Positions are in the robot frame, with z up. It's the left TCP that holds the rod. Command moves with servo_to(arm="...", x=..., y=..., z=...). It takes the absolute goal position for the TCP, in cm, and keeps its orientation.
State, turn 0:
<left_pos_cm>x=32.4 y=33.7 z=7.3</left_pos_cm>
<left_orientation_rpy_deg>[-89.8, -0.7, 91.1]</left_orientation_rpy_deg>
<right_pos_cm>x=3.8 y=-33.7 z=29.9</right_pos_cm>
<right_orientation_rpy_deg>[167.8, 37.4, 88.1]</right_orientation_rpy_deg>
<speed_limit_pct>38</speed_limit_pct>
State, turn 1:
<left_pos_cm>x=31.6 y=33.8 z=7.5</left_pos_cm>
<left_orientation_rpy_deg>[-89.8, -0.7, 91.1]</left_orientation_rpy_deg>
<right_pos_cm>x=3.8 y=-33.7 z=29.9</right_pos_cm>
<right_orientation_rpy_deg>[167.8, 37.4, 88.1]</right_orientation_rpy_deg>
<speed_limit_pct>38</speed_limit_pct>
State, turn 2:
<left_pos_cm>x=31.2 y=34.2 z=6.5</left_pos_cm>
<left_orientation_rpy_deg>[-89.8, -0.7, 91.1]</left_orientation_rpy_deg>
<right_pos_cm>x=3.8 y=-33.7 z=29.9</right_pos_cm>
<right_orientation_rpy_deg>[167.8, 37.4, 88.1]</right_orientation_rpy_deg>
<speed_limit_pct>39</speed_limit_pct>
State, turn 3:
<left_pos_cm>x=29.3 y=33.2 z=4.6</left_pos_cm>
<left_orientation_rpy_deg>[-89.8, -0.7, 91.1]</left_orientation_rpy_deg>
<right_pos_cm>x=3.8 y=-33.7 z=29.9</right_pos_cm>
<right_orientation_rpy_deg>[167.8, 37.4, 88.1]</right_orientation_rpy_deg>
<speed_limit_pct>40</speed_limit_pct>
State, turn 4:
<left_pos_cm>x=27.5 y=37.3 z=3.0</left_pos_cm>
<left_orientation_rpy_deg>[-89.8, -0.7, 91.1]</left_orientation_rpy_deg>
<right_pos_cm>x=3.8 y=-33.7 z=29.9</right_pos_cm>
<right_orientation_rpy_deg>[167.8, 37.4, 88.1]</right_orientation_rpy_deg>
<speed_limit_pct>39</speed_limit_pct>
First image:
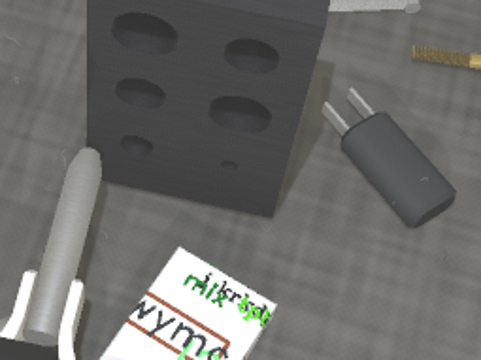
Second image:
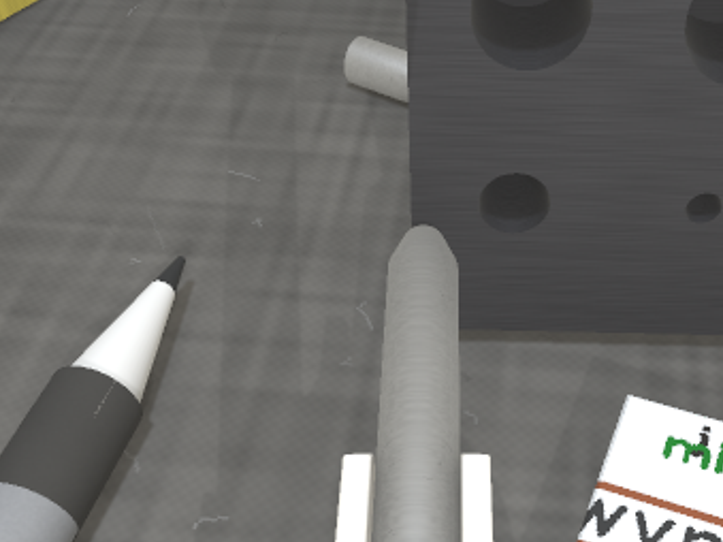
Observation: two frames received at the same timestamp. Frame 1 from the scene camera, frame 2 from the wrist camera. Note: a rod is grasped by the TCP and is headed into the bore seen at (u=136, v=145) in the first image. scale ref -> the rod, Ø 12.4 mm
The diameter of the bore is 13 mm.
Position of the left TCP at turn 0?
x=32.4 y=33.7 z=7.3
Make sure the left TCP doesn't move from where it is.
servo_to(arm="left", x=27.5, y=37.3, z=3.0)
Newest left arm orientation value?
[-89.8, -0.7, 91.1]
